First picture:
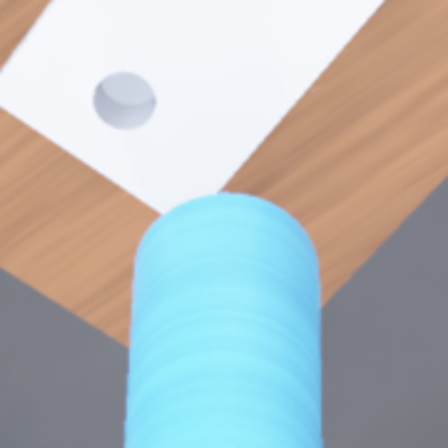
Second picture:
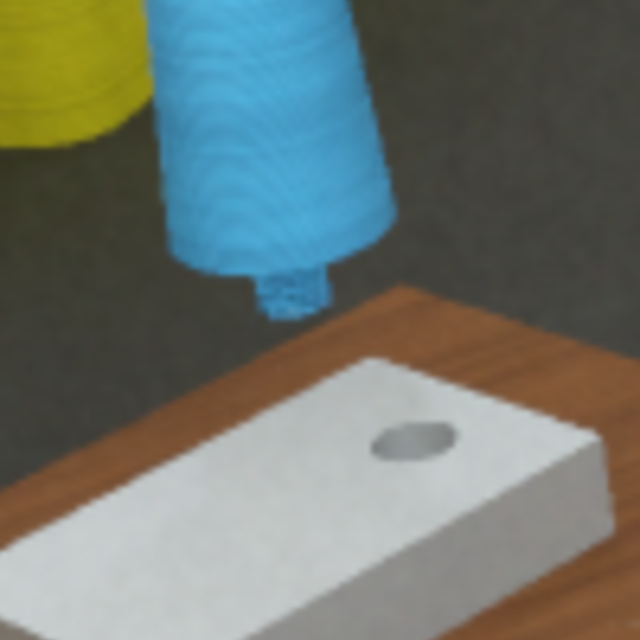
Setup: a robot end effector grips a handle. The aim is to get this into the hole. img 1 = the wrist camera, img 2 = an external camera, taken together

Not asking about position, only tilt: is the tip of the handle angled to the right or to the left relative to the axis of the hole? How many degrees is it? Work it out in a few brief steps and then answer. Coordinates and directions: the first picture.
Tip at (227, 238)
30 mm back along its center line: (225, 349)
If it were straight, that would be at (225, 349)
The difference has a component of 0.0 px to the right
At about 6.94 px/mm, that's 0.0 / 6.94 = 0.0 mm
Its rear end leans asin(0.0 / 30) = 0° that way
So: 0°
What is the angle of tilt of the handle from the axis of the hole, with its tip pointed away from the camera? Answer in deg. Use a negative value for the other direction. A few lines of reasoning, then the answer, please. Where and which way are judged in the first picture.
Tip at (227, 238)
30 mm back along its center line: (225, 349)
If it were straight, that would be at (225, 349)
The difference has a component of 0.0 px further from the camera
At about 5.79 px/mm, that's 0.0 / 5.79 = 0.0 mm
Its rear end leans asin(0.0 / 30) = 0° that way
So: 0
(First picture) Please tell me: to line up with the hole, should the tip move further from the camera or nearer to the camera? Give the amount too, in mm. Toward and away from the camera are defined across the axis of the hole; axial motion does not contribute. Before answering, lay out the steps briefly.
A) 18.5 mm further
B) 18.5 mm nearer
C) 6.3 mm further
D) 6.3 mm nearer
The first picture: tip at (227, 238), hole at (124, 101)
The second picture: tip at (295, 302), hole at (414, 441)
Let g be the gap along the axis, d the offset away from the first picture's camera, and s the offset to the right in the first picture
s ≈ 20.7 mm
In the first picture it looks 18.4 mm out along the axis: 0.42 g + 0.9 d - 0.13 s = 18.4
In the second picture it looks 20.4 mm out along the axis: 0.9 g + 0.41 d + 0.16 s = 20.4
Solving: g = 10.6 mm, d = 18.5 mm
So: B
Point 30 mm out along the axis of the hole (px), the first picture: (102, 183)
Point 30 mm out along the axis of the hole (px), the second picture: (380, 227)
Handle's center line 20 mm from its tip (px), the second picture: (272, 164)
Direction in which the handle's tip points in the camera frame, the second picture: [0.14, 0.92, 0.38]
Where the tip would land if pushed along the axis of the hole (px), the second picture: (307, 374)
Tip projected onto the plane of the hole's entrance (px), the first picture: (227, 207)
